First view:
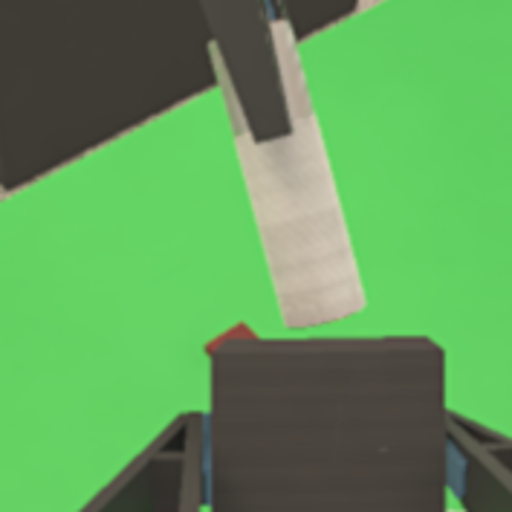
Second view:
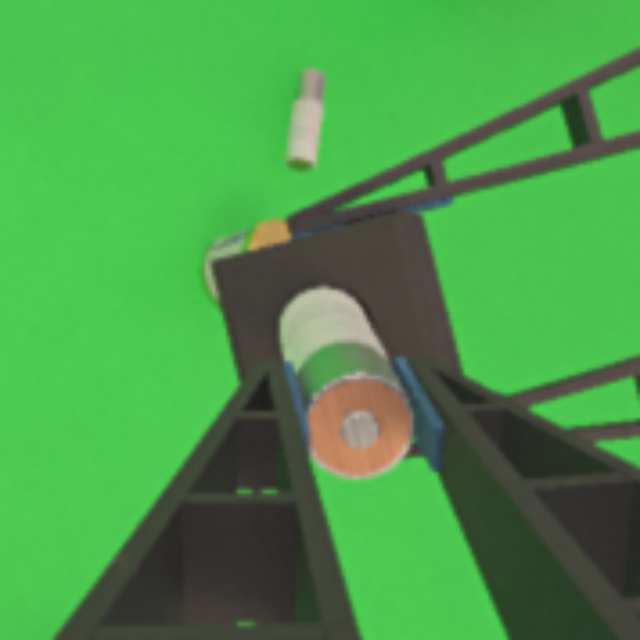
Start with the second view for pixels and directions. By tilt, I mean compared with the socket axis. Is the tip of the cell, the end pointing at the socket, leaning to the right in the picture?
No
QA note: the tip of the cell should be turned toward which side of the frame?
Right
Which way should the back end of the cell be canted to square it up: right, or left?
It should be canted left.
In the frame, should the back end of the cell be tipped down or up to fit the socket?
up
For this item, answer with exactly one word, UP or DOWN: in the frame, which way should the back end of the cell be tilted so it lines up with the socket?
UP
